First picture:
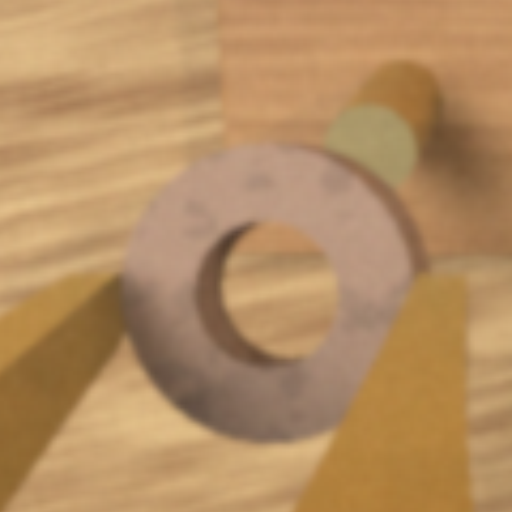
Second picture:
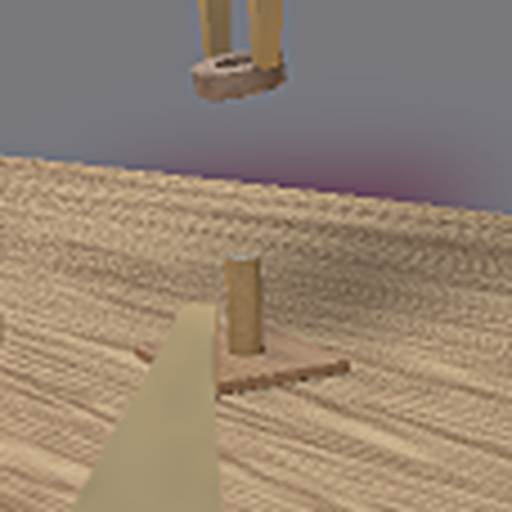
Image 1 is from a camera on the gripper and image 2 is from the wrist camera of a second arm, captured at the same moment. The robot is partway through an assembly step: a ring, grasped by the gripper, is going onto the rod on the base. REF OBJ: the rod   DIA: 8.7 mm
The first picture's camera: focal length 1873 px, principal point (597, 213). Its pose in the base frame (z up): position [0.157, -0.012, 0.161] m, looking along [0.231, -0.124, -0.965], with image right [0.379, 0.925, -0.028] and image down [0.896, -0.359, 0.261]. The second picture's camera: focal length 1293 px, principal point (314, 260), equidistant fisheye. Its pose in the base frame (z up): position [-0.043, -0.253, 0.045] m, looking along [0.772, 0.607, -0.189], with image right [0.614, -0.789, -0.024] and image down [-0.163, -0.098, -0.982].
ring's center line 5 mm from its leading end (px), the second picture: (237, 66)
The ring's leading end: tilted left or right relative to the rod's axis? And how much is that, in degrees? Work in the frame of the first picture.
right, 5 degrees
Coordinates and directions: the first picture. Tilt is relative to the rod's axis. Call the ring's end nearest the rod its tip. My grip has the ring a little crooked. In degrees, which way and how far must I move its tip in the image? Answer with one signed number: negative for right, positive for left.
5°
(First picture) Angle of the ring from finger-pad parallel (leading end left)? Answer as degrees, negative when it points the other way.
-5
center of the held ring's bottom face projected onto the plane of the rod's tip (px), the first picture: (369, 160)
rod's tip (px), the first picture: (370, 149)
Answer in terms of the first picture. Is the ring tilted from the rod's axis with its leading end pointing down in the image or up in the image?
down
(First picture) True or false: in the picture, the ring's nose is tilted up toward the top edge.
False
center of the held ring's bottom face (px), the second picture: (241, 86)
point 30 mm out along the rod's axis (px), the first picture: (315, 235)
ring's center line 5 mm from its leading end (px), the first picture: (271, 293)
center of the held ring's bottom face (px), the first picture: (291, 287)
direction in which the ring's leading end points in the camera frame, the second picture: [0.16, 0.92, 0.37]
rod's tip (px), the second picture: (242, 256)
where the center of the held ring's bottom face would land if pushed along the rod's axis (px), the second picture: (246, 255)
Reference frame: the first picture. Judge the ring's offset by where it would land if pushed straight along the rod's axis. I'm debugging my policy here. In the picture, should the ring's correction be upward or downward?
Upward
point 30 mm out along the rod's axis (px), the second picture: (238, 130)
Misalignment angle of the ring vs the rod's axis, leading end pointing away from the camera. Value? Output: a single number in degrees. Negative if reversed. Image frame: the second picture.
+10
